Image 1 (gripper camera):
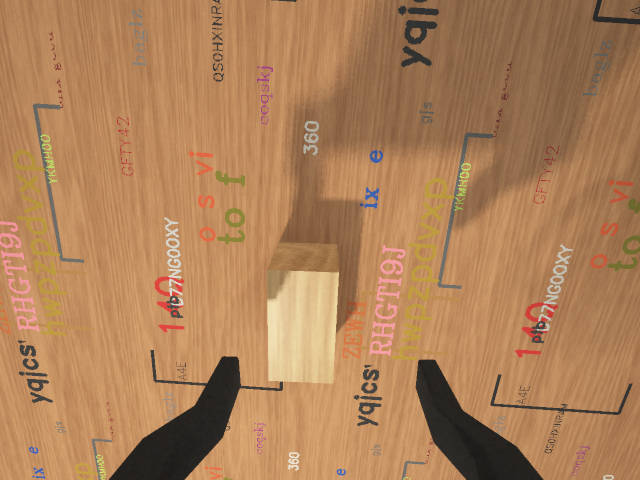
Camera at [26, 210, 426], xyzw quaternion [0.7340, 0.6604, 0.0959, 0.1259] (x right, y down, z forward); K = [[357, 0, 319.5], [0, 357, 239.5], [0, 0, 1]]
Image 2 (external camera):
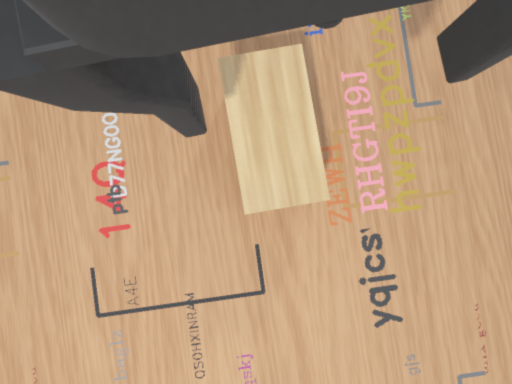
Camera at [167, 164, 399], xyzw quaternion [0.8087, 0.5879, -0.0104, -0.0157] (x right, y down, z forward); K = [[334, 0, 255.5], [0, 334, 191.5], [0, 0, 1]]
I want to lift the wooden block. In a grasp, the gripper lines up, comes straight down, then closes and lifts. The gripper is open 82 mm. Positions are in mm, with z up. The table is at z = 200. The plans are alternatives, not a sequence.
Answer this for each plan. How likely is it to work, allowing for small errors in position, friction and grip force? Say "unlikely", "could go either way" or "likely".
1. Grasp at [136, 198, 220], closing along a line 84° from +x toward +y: likely
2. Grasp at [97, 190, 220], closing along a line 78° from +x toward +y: could go either way
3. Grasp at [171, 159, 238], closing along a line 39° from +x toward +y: unlikely
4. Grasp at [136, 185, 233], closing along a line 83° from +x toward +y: likely
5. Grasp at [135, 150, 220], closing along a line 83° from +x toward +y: unlikely
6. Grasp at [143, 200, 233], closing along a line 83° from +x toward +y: likely
